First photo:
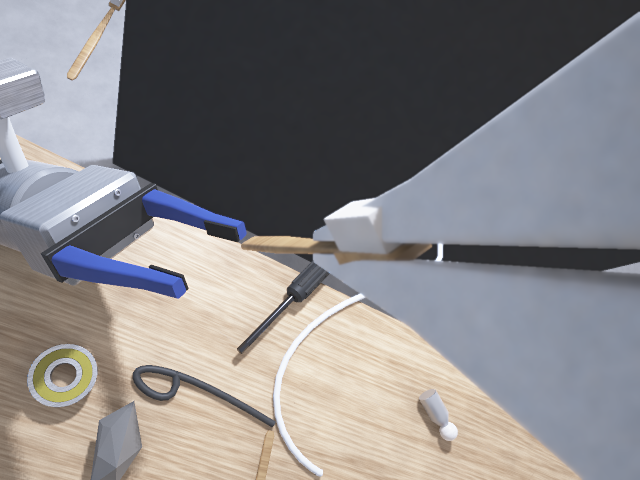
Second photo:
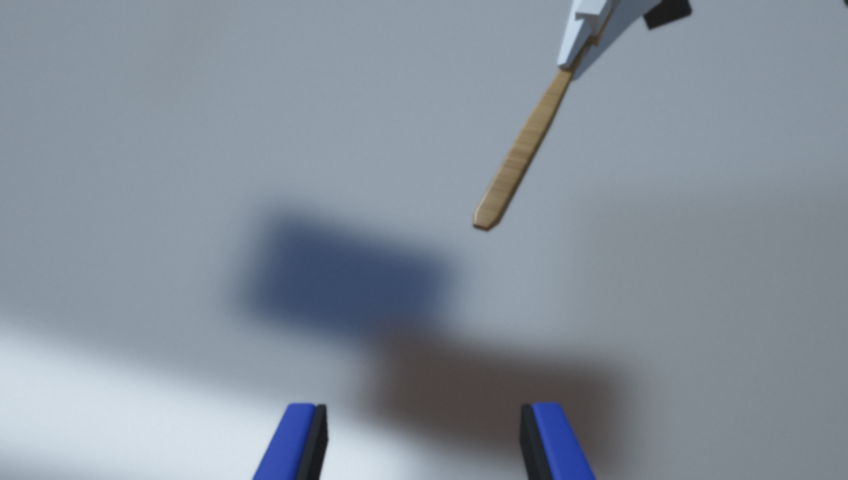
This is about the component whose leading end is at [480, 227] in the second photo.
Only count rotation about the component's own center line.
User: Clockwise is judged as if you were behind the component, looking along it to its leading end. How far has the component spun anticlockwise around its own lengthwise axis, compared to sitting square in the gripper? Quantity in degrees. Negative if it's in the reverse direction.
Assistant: 30
